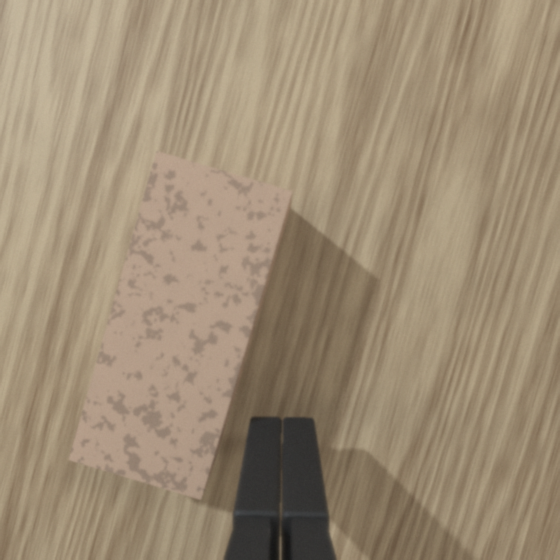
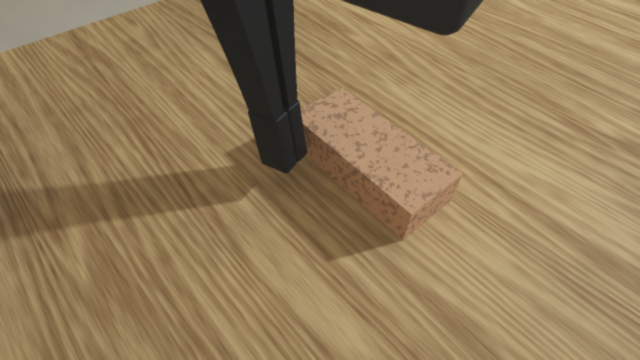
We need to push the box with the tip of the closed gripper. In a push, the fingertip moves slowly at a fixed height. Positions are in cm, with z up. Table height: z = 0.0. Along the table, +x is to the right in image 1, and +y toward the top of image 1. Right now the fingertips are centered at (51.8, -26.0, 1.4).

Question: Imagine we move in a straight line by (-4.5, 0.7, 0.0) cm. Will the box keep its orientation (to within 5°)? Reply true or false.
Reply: false
